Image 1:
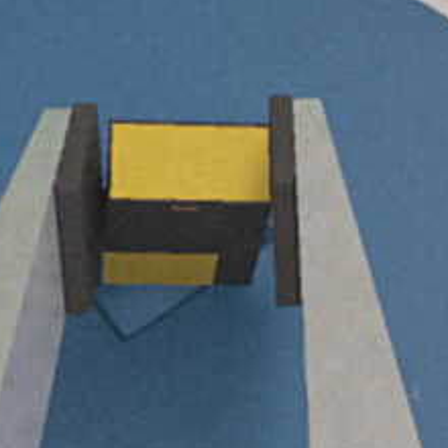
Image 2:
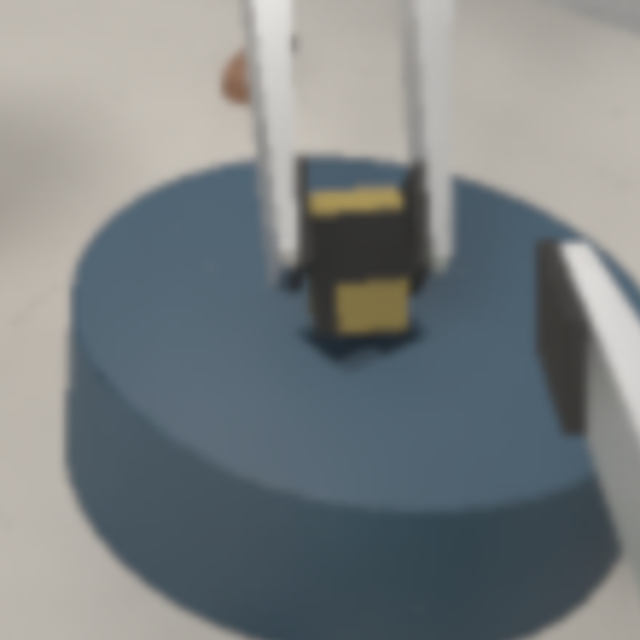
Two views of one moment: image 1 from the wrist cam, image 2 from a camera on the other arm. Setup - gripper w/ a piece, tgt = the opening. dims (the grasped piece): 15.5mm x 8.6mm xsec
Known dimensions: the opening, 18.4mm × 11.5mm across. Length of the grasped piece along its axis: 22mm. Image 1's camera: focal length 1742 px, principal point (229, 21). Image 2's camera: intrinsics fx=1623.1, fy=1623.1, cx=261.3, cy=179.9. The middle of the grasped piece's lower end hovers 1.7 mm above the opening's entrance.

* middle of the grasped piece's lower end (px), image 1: (176, 247)
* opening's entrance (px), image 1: (166, 246)
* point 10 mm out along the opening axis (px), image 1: (158, 198)
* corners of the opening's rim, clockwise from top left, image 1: (65, 255), (205, 165), (267, 236), (125, 332)
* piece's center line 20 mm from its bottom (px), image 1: (189, 170)
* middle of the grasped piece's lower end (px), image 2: (357, 320)
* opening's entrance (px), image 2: (364, 333)
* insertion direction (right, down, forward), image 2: [-0.10, 0.86, 0.51]
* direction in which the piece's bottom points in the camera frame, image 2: [0.05, 0.92, 0.39]
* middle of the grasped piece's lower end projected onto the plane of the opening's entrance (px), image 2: (356, 328)
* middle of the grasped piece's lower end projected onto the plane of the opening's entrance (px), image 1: (178, 255)
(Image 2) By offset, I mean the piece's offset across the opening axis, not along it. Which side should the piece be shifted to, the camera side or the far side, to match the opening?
The camera side, 0.8 mm.
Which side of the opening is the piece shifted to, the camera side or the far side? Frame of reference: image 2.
The far side, 0.8 mm.
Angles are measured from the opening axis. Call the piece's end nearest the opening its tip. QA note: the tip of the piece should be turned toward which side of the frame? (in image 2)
Left
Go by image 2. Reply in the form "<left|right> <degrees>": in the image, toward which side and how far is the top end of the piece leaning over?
left 9
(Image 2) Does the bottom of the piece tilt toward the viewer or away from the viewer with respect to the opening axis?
toward
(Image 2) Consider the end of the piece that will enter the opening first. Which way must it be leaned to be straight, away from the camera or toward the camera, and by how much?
Away from the camera, 6°
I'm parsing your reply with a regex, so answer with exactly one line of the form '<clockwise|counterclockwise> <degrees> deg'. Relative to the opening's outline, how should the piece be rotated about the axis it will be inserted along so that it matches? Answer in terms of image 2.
counterclockwise 35 deg
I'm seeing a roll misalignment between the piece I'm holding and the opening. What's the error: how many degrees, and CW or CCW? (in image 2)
35° CW
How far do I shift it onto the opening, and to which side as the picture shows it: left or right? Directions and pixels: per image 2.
1.4 mm to the right
